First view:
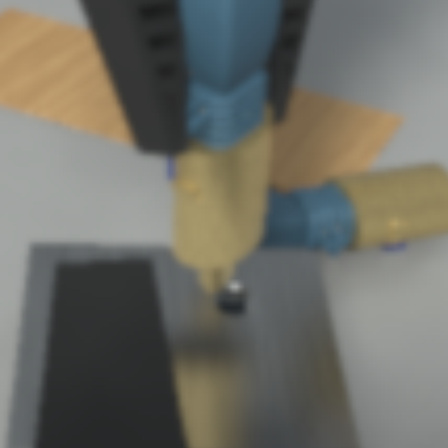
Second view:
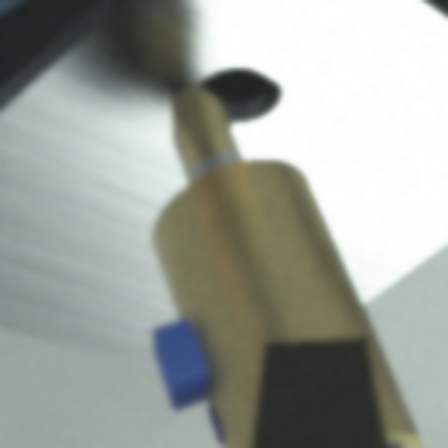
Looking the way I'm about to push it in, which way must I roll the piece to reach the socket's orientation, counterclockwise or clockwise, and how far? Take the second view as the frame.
Counterclockwise, 42.2°.
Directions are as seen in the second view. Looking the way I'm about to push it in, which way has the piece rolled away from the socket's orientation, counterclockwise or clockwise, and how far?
Clockwise, 42.2°.
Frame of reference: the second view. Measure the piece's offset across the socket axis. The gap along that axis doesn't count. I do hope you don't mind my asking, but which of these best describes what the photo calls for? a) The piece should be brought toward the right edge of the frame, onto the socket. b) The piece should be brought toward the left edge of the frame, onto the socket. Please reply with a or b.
a
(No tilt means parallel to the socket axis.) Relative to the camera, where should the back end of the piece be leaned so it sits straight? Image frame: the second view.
Toward the camera
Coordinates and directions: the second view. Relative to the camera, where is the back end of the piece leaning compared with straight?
Away from the camera
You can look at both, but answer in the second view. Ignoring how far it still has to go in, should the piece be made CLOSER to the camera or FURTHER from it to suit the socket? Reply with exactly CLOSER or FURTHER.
FURTHER
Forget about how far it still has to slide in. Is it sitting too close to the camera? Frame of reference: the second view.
Yes
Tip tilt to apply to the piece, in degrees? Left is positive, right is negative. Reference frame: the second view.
-2.2°
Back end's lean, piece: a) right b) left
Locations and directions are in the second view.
a
